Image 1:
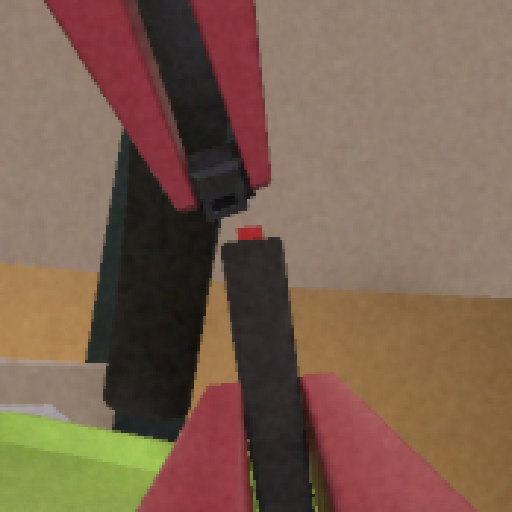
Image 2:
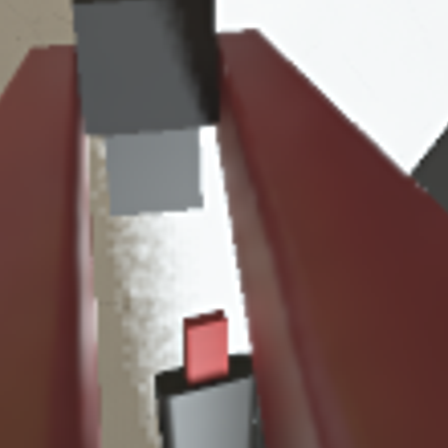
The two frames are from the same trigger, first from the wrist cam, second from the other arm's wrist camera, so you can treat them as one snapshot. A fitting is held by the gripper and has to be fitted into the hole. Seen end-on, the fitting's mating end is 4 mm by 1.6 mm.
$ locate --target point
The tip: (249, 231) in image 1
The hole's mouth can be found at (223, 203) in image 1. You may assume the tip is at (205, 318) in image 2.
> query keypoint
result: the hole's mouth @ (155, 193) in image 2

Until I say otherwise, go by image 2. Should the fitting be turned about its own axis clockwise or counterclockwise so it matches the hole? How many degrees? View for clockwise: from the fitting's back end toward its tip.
Unclear from this view: somewhere between 4° clockwise and 27° counterclockwise. A closer look or another angle would help.
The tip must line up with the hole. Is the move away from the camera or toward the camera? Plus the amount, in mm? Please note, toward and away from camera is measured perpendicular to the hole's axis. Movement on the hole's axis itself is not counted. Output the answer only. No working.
Toward, 1 mm
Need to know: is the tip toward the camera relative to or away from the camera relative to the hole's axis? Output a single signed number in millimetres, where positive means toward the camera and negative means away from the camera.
-1
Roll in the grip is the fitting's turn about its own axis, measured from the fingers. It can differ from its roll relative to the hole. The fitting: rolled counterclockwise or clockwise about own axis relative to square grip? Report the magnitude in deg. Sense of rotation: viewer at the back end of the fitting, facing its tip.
Can't tell exactly from this view: somewhere between 12° clockwise and 19° counterclockwise. I'd look again from closer, or from another side.
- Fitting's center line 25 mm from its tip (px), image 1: (258, 295)
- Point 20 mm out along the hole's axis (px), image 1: (227, 243)
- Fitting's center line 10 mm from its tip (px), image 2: (206, 387)
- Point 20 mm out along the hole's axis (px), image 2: (165, 350)
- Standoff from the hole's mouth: 17 mm
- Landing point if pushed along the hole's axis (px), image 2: (200, 186)
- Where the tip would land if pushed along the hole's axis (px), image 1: (245, 198)
